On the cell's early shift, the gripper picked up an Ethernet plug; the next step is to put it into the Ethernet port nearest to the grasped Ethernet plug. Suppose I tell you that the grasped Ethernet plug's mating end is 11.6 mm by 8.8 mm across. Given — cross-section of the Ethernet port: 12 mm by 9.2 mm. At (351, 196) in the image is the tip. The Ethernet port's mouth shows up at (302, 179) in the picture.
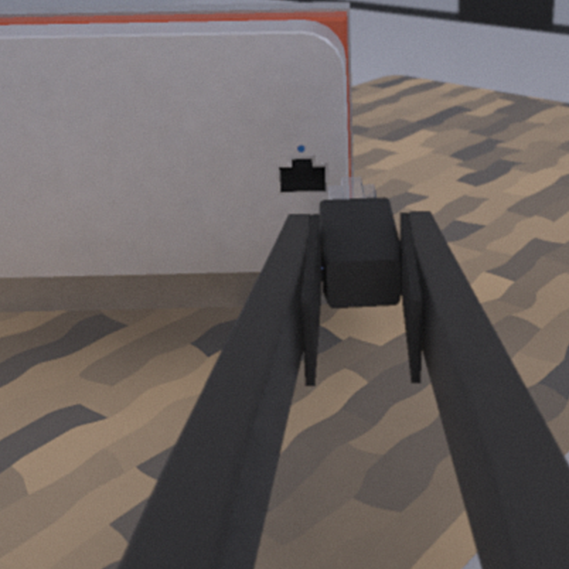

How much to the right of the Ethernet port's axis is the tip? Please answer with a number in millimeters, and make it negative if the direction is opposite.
12.8
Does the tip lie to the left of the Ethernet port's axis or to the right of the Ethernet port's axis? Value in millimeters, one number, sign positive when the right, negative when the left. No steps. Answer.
12.8
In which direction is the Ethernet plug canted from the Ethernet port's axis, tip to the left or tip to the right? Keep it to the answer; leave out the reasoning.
left
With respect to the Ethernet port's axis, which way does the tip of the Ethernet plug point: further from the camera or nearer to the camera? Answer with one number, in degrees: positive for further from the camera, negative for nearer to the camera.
-1
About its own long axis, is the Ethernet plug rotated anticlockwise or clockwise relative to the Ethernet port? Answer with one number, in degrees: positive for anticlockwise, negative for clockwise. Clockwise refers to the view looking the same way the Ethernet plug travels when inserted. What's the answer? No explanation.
0
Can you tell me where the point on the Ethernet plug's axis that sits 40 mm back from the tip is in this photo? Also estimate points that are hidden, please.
(361, 268)
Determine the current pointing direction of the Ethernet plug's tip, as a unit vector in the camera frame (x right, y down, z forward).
[-0.08, -0.38, 0.92]
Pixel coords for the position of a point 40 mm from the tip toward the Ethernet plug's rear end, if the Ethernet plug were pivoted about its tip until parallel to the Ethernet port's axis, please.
(351, 265)
